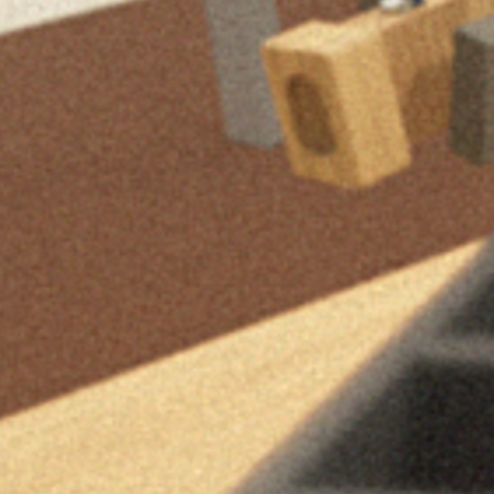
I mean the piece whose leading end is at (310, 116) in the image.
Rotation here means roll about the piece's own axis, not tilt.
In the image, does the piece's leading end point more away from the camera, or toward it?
toward
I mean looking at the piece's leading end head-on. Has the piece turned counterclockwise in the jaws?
yes
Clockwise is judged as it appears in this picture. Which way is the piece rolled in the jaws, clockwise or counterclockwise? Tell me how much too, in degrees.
counterclockwise, 18°
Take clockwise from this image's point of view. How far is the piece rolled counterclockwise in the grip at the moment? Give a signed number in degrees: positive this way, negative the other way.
18
